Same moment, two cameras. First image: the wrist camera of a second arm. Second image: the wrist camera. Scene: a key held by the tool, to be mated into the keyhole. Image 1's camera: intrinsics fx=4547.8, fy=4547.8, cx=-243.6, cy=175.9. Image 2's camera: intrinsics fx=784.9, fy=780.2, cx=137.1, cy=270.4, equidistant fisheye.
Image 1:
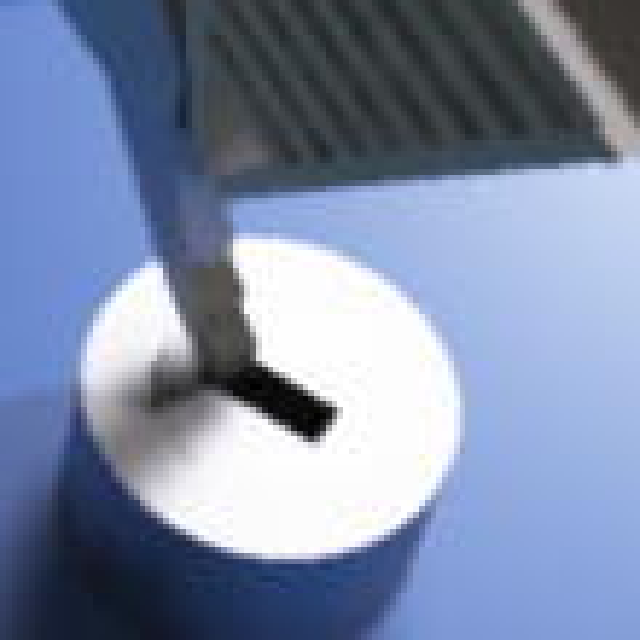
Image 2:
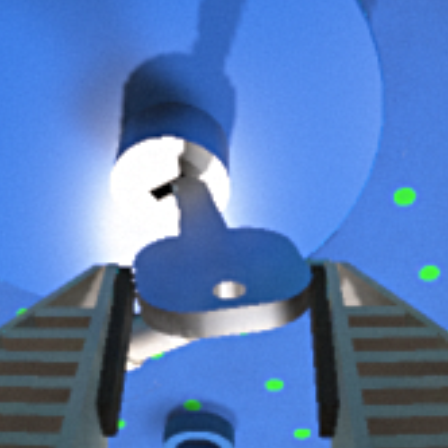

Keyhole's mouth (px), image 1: (270, 394)
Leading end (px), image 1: (228, 359)
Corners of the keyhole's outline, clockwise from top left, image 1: (225, 339), (345, 410), (315, 450), (195, 378)
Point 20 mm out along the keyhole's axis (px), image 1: (331, 180)
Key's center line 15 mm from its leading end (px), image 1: (181, 187)
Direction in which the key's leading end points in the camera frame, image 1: [0.24, 0.63, 0.74]
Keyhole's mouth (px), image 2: (169, 187)
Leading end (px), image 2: (183, 183)
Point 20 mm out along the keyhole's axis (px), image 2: (161, 263)
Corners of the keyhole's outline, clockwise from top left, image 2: (146, 190), (182, 172), (193, 184), (156, 203)
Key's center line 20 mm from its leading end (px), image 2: (202, 231)
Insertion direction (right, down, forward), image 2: [0.09, -0.67, 0.74]
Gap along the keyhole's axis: 1 mm
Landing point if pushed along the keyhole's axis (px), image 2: (183, 181)
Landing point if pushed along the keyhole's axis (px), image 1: (226, 366)

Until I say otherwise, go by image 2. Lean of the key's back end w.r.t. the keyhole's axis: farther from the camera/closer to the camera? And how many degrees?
16° closer

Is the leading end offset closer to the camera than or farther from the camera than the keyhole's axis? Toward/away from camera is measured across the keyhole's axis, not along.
Closer

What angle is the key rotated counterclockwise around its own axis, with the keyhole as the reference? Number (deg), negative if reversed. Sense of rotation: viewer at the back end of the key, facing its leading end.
-30

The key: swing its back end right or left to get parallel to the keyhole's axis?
Left

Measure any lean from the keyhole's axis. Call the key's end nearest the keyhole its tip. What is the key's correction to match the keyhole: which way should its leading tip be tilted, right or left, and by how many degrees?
Right, 9 degrees

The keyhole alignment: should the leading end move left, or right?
Left

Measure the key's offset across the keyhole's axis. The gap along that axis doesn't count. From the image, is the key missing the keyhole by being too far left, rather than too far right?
No
